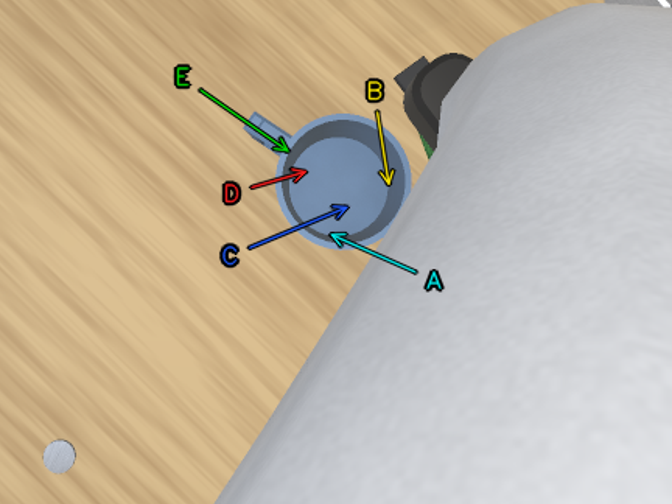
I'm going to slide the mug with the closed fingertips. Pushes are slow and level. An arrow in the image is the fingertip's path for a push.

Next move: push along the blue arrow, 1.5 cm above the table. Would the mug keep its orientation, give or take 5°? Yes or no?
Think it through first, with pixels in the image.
The push goes from (249, 247) to (346, 207).
In the image, it goes mostly right.
The center of mass is at (332, 179).
The push's line passes below the center of mass.
Pushing right, below the center of mass, turns it counterclockwise.
Answer: No
